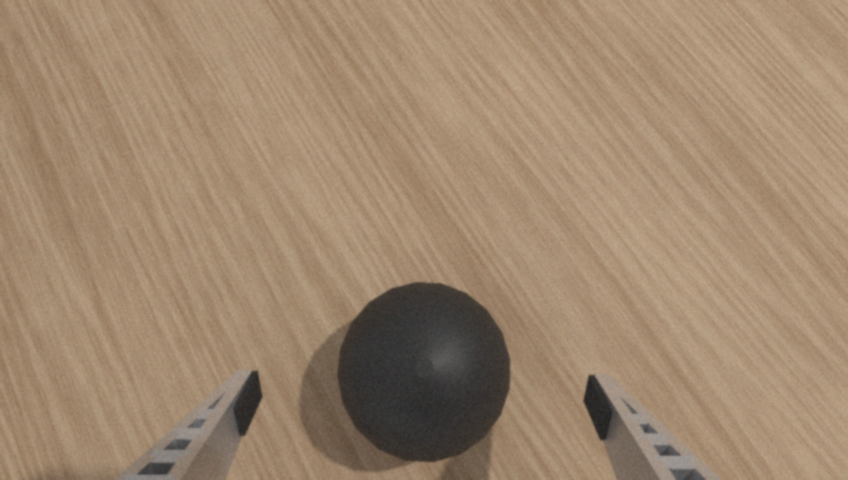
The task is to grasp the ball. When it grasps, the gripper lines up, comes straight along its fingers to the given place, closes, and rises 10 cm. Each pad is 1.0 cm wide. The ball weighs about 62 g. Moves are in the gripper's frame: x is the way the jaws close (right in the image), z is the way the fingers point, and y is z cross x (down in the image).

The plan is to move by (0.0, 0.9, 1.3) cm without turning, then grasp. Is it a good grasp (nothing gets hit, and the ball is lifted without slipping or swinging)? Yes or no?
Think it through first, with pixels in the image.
Open fingertips: (278, 376) and (567, 379)
Their height above the table: 3.7 cm
Way in: clear.
The fingers overlap it by 2.1 cm from their tips.
Width at the pads: 5.5 cm
Once gripped, the pads press on it about 15° from head-on.
Weight: about 62 g
Center of mass: (424, 367)
The pads can hold that.
Answer: Yes
